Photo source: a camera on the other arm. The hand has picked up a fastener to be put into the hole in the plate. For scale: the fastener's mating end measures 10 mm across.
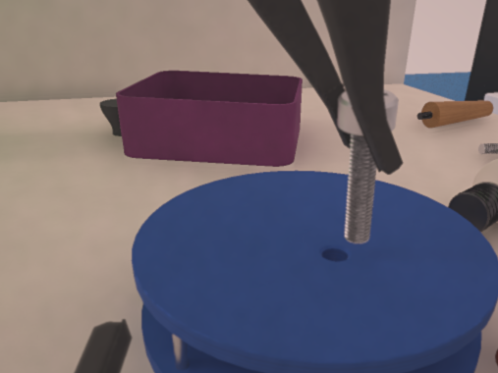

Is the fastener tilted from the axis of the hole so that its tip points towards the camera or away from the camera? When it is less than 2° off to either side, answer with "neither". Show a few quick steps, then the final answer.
If it were straight, the fastener would be seen about 61° from end-on
It's seen about 54° from end-on
Its upper end leans 61 - 54 = 7° towards the camera, so its tip points away from the camera
=> Away

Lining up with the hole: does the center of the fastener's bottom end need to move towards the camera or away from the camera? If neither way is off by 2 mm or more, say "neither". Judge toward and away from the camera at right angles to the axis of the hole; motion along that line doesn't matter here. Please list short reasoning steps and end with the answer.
Tip at (357, 237), hole at (335, 252)
Gap along the axis ≈ 8.3 mm
Pushed straight in, it lands at (354, 255)
Its miss has a component of 0.0 px towards the camera
Scale that way ≈ 1.29 px/mm
Offset = 0.0 / 1.29 = 0.0 mm
=> neither

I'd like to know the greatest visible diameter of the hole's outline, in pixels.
26 px

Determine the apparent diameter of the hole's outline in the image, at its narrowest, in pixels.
13 px

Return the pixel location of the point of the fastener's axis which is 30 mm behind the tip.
(362, 168)

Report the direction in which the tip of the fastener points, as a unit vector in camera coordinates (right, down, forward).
[0.03, 0.82, 0.57]
